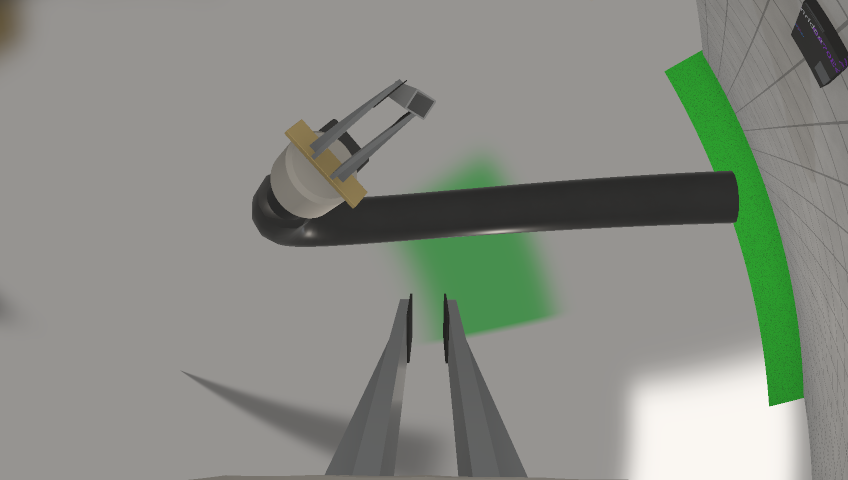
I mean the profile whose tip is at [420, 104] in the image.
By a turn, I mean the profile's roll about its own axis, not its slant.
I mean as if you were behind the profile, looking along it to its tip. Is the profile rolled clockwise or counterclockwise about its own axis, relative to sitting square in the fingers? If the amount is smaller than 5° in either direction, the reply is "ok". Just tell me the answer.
clockwise
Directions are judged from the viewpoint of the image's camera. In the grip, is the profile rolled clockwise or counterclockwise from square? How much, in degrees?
19° counterclockwise
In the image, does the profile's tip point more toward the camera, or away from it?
toward
